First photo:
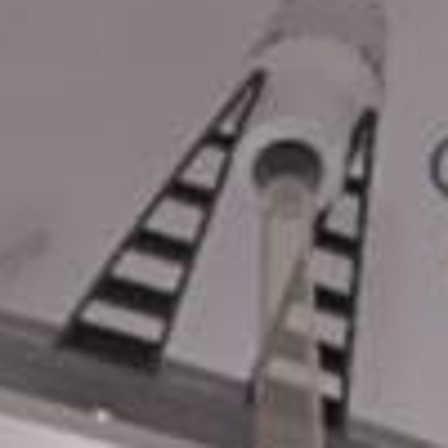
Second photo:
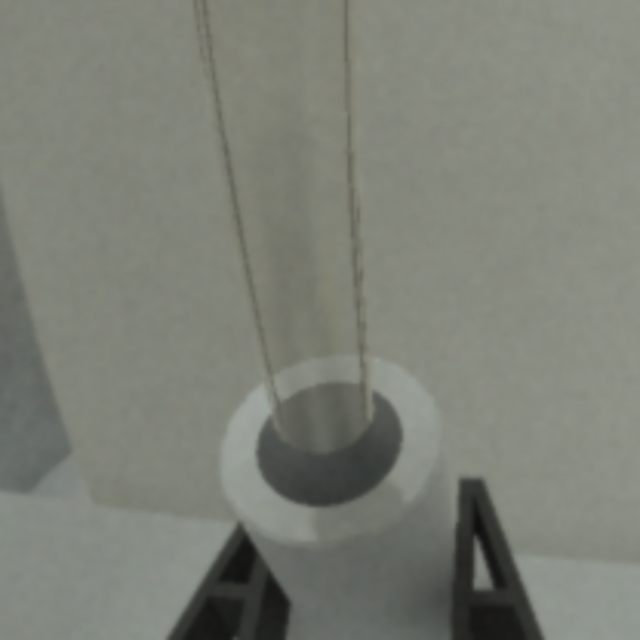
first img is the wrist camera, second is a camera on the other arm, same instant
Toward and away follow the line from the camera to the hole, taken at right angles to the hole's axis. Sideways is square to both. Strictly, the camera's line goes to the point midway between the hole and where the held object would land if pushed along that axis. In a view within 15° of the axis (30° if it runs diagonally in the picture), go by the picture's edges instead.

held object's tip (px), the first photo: (286, 196)
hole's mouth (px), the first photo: (287, 171)
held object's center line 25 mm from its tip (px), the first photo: (286, 260)
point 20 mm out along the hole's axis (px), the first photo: (275, 215)
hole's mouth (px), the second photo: (328, 440)
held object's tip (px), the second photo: (322, 410)
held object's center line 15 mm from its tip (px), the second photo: (300, 252)
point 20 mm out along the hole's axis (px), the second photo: (271, 256)
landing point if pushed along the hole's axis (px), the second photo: (338, 460)
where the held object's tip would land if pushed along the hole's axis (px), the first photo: (290, 183)
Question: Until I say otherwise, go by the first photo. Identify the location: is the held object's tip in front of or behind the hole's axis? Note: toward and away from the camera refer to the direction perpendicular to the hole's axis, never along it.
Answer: behind
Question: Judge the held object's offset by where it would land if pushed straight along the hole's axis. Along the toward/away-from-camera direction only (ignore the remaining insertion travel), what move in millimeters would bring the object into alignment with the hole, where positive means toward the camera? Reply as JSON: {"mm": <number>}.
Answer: {"mm": 2.0}
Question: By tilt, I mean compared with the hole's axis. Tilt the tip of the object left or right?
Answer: Right
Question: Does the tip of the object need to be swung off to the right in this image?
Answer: Yes.
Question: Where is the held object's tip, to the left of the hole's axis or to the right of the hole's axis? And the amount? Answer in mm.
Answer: 0.9 mm right
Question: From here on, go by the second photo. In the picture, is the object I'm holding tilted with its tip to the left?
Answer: Yes
